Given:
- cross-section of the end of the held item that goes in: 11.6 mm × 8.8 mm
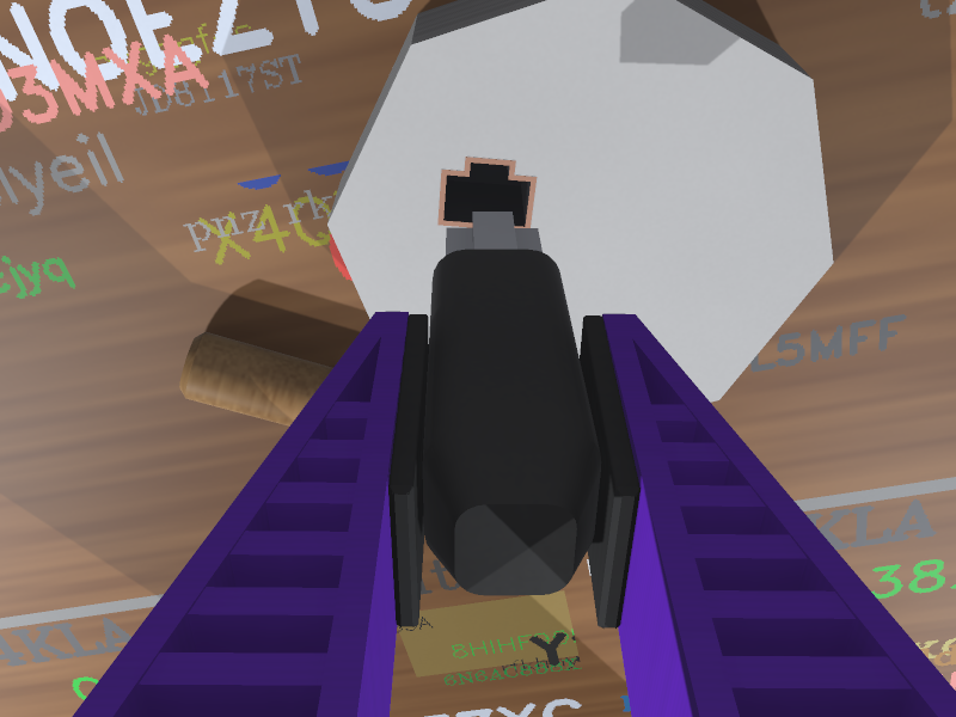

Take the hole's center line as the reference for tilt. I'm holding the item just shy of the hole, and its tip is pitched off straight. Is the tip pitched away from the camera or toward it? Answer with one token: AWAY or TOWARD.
AWAY

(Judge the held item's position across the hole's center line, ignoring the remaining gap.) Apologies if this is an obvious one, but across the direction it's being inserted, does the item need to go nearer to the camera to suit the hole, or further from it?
further

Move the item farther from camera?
Yes

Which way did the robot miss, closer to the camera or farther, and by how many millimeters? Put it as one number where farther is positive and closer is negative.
-2.0 mm

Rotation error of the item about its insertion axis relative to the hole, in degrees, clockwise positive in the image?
-4

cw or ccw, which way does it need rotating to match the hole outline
cw

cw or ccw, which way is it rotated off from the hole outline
ccw
